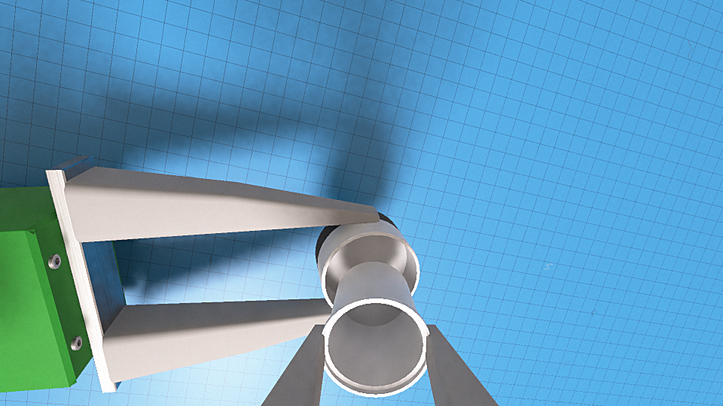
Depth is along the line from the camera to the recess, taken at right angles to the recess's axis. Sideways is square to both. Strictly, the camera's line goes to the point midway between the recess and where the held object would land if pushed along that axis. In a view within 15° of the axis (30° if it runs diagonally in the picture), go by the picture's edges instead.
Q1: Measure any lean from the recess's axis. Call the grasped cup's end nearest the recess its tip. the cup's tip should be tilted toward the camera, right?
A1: yes
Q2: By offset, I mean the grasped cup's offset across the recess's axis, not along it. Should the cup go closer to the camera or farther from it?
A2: Closer
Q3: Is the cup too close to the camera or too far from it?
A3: Too far
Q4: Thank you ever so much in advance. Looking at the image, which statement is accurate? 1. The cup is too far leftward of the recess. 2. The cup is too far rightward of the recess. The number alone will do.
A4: 1
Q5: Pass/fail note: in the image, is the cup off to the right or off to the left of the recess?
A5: Off to the left
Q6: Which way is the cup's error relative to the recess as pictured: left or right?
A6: Left
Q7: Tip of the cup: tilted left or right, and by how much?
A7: Right by 9°
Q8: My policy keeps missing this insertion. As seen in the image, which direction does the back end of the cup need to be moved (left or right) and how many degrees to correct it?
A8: Right, 9 degrees
